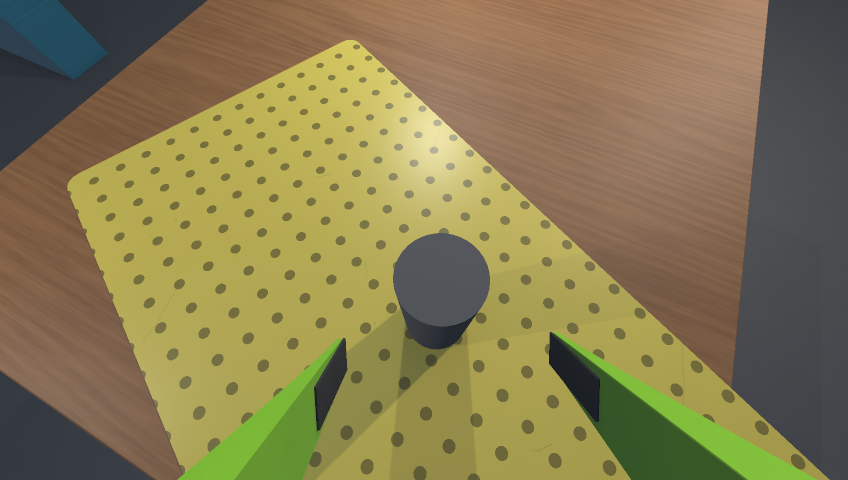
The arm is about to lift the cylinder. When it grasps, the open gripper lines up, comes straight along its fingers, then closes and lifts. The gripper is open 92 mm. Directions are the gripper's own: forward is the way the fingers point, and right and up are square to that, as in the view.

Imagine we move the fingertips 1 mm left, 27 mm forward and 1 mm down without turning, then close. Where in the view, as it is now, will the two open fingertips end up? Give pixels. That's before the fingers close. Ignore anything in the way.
[357, 332] and [528, 327]

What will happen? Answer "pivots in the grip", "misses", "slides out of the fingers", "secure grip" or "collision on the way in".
slides out of the fingers

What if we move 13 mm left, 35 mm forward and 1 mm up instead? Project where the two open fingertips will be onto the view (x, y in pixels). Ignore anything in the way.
[337, 324] and [501, 319]

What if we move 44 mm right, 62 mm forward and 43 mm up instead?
[436, 241] and [582, 237]

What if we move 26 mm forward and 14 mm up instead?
[356, 305] and [530, 300]

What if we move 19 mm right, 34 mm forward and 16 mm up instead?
[393, 296] and [560, 291]

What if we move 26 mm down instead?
[348, 408] and [547, 402]

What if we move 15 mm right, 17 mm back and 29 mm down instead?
[378, 439] and [601, 432]

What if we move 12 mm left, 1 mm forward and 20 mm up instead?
[319, 311] and [522, 305]
